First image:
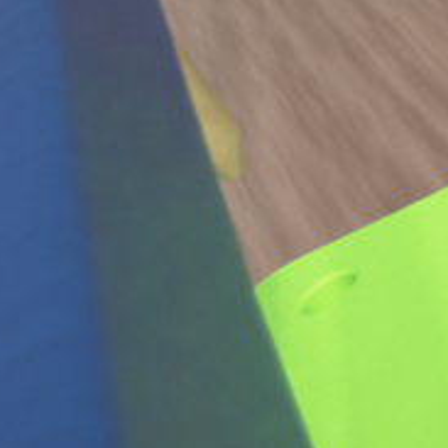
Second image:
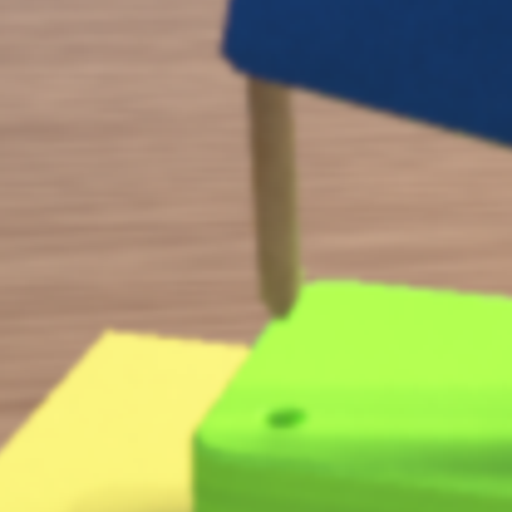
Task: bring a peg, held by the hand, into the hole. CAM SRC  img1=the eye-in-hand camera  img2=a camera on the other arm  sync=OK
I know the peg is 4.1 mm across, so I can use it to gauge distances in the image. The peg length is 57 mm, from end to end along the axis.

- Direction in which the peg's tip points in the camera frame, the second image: [0.05, 0.81, 0.58]
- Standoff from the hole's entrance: 10.0 mm
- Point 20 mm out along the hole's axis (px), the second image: [282, 212]
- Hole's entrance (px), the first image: [326, 291]
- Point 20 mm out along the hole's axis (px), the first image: [157, 47]
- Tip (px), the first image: [233, 175]
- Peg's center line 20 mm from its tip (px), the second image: [270, 103]
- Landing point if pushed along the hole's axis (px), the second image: [282, 420]
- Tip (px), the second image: [282, 320]
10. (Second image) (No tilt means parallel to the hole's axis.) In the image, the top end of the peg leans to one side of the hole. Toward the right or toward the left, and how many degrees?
Toward the left, 3°
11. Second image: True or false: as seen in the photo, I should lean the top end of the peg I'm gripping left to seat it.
False
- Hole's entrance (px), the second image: [282, 416]
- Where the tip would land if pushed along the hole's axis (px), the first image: [318, 296]
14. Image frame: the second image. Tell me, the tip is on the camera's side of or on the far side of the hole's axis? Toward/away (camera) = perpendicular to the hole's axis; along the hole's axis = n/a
Camera's side
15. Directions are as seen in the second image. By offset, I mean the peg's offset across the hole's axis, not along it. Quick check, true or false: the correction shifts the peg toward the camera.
False
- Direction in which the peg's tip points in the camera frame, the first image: [0.57, 0.82, 0.06]
